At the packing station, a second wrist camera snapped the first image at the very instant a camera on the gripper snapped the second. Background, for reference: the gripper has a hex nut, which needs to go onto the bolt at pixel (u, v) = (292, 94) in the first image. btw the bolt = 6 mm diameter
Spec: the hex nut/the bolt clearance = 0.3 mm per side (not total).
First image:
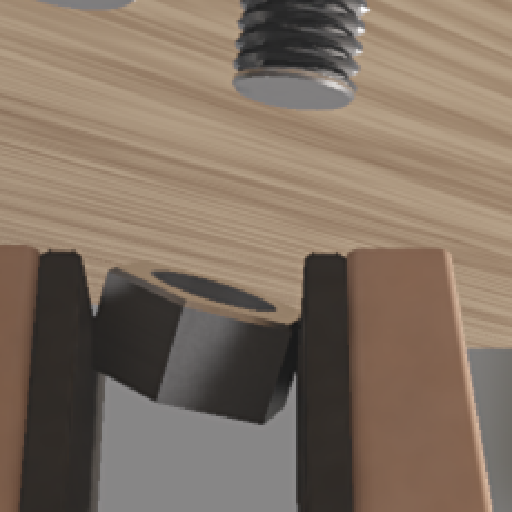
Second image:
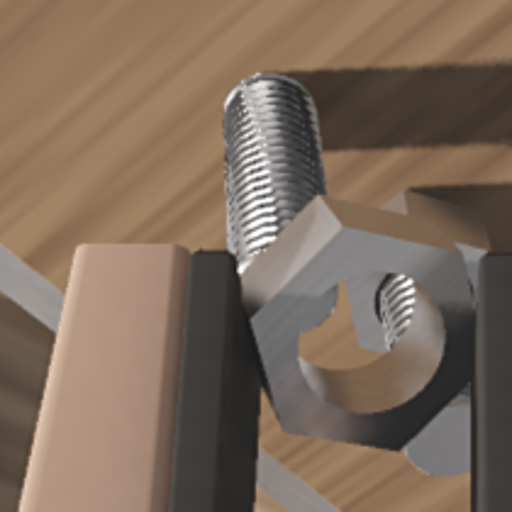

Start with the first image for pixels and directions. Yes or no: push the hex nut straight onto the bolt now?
No. Swing the hex nut's rear end 9° right and 15° toward the camera, pivoting on its leading end. Shift the hex nut 2.5 mm right and 5.7 mm toward the camera. Then guide it straight on.
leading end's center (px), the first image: [214, 290]
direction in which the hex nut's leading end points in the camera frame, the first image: [0.29, -0.92, -0.25]
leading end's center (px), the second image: [345, 304]
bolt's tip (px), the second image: [285, 294]
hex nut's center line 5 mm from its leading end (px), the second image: [371, 343]
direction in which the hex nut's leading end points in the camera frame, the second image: [-0.28, -0.44, 0.86]
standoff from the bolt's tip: 8.8 mm
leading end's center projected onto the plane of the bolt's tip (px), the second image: [331, 201]
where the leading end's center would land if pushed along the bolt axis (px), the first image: [236, 116]

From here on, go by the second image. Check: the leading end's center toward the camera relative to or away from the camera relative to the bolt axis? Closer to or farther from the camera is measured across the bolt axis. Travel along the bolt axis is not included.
toward

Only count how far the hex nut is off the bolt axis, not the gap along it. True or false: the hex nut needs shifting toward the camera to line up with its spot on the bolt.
False
